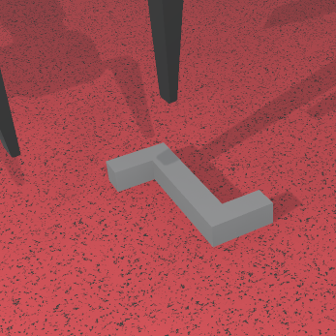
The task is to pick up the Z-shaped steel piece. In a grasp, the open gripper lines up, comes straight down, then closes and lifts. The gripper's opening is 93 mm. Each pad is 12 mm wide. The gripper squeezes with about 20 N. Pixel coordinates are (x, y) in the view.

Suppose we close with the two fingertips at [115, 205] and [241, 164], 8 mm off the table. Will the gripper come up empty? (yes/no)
no
